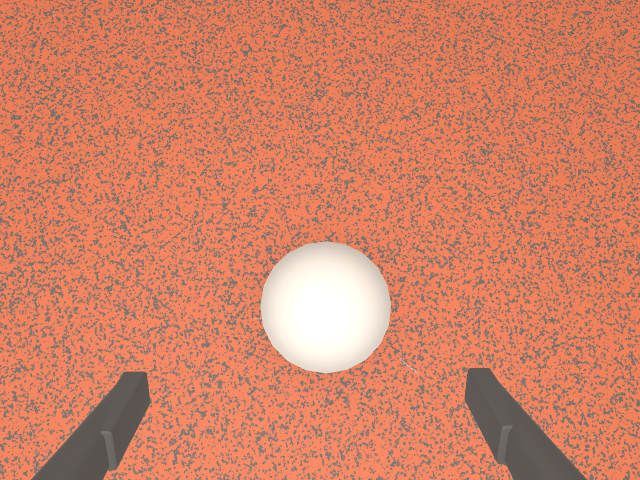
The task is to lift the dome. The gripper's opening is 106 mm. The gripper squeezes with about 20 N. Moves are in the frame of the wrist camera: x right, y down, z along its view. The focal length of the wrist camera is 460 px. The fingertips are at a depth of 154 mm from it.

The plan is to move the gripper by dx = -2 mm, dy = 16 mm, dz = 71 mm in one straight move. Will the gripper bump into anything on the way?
Yes

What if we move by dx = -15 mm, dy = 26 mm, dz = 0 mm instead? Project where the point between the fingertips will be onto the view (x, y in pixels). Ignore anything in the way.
[264, 464]

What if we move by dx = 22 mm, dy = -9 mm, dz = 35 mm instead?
[363, 337]

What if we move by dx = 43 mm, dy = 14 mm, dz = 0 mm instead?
[436, 427]

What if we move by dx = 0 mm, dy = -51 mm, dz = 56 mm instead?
[311, 235]
